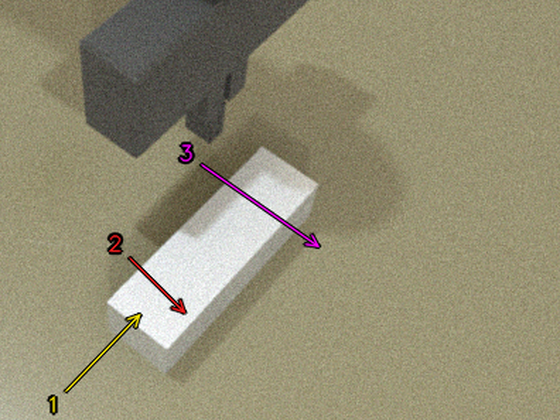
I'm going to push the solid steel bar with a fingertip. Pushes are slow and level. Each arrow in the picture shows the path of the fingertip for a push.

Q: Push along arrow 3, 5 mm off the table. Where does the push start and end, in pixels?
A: From (201, 164) to (318, 246)

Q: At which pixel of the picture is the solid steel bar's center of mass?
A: (215, 255)

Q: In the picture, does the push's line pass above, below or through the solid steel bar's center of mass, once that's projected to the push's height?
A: Above it

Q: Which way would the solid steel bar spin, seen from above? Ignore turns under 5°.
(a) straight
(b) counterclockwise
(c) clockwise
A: c
